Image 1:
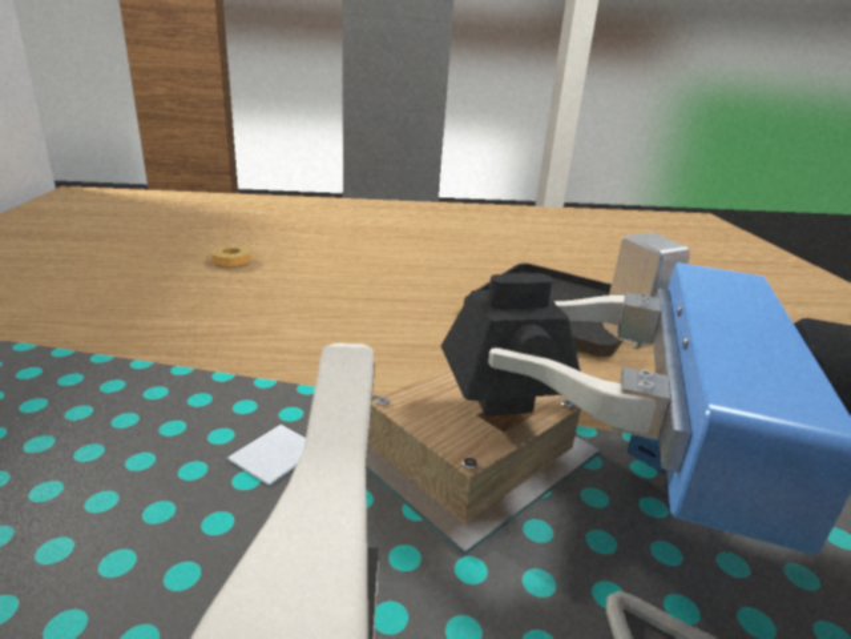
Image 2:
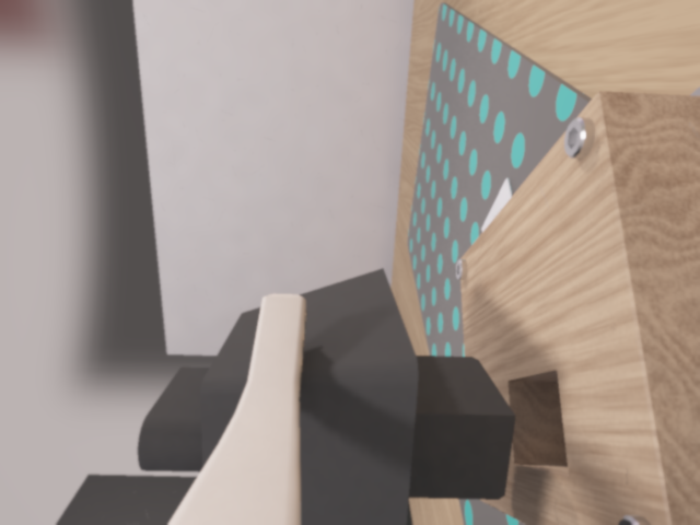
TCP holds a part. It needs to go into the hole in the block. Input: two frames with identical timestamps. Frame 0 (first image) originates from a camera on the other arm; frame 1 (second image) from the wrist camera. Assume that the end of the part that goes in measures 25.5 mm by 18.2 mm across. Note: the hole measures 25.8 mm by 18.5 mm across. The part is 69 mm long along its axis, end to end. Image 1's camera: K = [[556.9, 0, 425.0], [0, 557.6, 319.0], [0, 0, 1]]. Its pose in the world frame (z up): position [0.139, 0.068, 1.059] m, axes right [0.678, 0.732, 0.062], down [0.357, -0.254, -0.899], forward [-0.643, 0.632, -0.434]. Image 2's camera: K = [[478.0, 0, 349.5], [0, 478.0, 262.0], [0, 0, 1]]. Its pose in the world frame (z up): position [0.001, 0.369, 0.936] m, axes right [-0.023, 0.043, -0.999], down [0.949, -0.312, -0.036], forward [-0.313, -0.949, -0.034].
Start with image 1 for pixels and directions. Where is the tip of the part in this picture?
(503, 404)
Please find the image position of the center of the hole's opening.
(506, 414)
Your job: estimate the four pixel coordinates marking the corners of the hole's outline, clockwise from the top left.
(475, 415), (508, 397), (535, 413), (503, 432)
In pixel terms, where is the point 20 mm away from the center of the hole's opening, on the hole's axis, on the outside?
(511, 381)
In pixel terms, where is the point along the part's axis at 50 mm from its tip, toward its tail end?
(516, 315)
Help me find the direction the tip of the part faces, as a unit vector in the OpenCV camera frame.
[-0.06, 0.90, 0.43]
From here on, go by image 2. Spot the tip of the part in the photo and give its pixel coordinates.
(490, 421)
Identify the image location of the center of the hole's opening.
(533, 421)
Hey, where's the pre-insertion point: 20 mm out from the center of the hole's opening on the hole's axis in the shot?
(437, 419)
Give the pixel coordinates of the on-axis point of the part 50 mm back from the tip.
(254, 415)
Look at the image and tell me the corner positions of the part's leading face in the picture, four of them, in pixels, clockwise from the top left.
(478, 359), (516, 416), (504, 496), (470, 425)
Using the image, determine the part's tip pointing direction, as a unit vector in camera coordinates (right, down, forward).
[1.00, 0.04, 0.03]
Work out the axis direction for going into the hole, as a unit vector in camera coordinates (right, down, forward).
[1.00, 0.04, 0.03]
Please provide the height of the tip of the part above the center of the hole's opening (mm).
8 mm
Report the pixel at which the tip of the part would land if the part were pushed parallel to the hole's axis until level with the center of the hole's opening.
(526, 422)
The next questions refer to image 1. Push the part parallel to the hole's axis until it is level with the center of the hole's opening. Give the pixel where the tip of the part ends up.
(501, 417)
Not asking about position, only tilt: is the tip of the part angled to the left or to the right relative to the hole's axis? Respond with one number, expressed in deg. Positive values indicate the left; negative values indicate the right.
0
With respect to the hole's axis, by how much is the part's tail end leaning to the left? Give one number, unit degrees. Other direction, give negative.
0
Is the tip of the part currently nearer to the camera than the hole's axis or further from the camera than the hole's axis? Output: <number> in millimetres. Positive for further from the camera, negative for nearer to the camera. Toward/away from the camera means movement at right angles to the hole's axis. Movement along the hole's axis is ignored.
-3
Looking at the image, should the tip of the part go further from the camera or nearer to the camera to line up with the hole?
further
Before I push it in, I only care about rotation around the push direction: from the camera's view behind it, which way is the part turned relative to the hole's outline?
Clockwise
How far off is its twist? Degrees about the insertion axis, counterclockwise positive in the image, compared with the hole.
-32
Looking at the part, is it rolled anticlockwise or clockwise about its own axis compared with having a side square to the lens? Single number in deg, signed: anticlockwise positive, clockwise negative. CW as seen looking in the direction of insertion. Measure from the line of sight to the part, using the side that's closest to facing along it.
23
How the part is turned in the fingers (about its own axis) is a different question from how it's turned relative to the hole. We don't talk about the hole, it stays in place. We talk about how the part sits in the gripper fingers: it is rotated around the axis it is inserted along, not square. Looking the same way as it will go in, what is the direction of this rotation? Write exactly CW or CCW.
CCW
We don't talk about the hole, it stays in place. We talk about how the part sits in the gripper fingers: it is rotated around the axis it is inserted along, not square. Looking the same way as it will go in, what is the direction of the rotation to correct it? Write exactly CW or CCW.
CW
